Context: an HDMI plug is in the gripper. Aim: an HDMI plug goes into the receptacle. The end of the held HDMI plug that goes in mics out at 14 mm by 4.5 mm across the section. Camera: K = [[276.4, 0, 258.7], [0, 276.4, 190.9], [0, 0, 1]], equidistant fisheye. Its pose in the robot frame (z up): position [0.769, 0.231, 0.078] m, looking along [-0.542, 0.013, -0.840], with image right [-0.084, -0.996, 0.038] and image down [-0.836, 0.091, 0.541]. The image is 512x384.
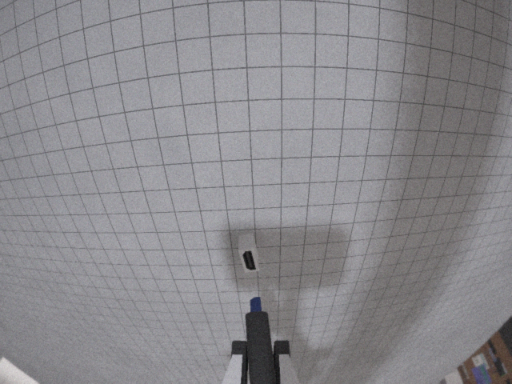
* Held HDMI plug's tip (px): [255, 305]
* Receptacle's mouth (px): [249, 261]
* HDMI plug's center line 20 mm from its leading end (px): [258, 345]
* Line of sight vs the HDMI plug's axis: 59 deg
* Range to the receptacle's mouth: 13.9 cm

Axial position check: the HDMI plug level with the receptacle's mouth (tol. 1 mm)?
No
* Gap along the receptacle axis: 24.5 mm
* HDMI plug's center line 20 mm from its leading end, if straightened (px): [256, 344]

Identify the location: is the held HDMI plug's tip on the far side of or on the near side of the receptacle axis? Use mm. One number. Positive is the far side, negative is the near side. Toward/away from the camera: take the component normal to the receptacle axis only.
3.0

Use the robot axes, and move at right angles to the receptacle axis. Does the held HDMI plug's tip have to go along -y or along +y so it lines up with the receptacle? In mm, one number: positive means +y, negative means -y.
2.1

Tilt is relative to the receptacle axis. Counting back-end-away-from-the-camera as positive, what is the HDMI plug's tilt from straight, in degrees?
2 degrees

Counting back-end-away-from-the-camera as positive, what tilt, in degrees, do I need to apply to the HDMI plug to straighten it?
-2 degrees

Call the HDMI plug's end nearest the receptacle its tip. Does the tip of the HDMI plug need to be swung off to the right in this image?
Yes.

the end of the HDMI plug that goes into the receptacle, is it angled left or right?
left

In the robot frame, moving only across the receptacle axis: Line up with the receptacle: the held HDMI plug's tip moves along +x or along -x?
+x

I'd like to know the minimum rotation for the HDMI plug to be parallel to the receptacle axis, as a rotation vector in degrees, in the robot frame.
[-2, 2, 0]

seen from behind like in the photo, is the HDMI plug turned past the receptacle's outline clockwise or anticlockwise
clockwise

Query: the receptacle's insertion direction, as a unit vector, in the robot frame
[0.00, 0.00, -1.00]
